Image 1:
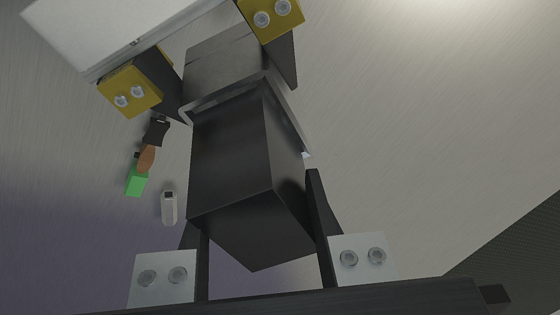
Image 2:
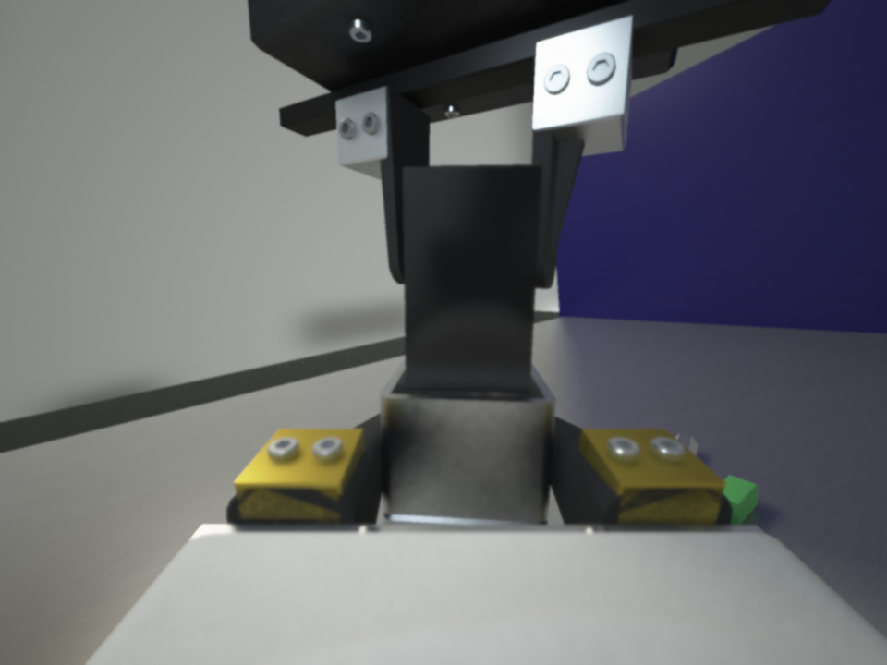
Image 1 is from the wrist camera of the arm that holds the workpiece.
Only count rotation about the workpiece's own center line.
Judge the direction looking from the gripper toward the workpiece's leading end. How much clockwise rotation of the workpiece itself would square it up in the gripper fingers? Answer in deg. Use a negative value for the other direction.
24.0
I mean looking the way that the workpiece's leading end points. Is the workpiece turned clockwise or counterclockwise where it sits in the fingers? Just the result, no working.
counterclockwise
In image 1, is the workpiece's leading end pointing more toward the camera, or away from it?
away
